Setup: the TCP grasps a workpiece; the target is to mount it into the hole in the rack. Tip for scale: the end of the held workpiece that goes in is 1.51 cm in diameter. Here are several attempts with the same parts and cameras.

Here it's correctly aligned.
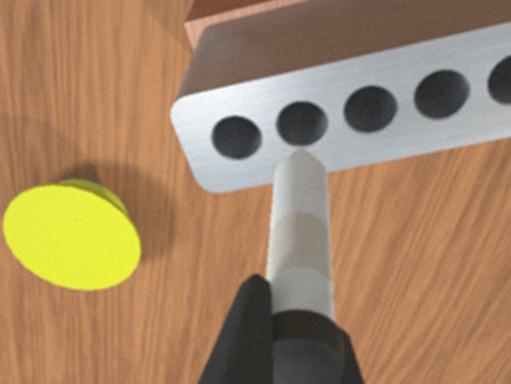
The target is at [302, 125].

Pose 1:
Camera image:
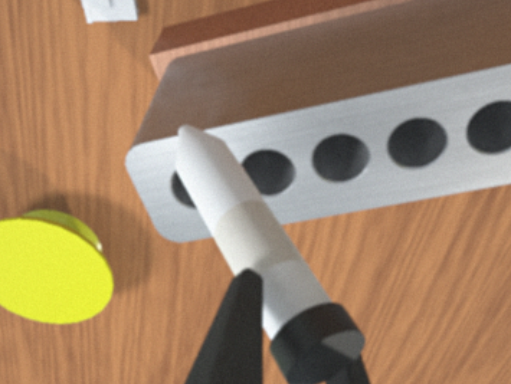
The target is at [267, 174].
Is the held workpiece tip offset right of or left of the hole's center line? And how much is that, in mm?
left, 26 mm

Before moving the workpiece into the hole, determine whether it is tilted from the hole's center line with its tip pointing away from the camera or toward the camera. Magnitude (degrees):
toward, 3 deg

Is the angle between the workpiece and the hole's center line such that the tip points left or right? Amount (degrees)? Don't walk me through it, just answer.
left, 30 deg
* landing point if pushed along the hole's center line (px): [186, 125]

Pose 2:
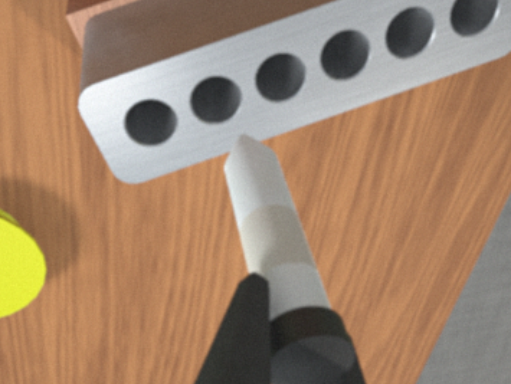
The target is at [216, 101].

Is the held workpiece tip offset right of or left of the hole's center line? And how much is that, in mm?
right, 4 mm

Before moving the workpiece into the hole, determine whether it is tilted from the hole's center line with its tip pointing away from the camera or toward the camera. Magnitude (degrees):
toward, 3 deg

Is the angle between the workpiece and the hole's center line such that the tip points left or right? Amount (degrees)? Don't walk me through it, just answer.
right, 2 deg
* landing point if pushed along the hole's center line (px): [230, 102]

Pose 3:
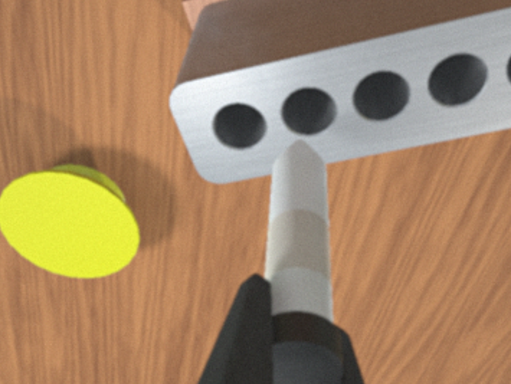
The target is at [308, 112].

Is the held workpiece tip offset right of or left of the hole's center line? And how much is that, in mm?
left, 3 mm

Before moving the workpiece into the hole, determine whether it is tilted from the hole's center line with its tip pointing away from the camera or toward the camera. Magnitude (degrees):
0 deg

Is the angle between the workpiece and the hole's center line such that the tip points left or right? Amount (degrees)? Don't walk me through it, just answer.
0 deg
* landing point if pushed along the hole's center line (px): [300, 126]

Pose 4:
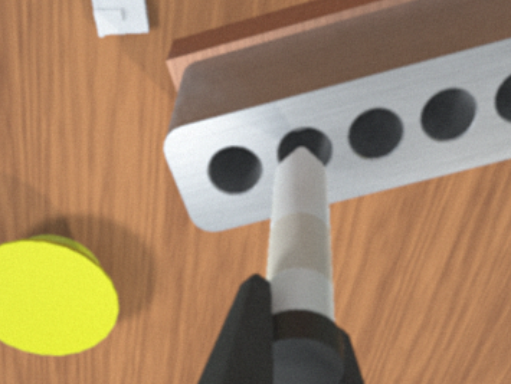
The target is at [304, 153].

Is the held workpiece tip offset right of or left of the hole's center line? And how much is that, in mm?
left, 1 mm

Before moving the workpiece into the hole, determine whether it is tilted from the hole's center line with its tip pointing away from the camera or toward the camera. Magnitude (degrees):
toward, 5 deg

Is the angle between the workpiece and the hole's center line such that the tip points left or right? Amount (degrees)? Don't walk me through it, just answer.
right, 6 deg
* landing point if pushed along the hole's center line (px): [300, 149]

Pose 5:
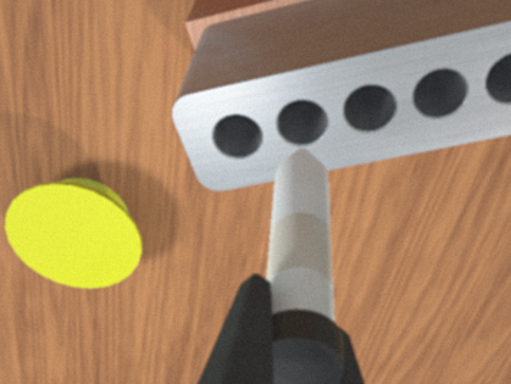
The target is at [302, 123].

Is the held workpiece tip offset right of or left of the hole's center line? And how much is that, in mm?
0 mm

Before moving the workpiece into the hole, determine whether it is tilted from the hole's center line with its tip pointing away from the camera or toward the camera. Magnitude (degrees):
0 deg

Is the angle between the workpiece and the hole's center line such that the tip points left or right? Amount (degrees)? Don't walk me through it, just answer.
0 deg
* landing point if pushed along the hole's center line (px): [302, 122]
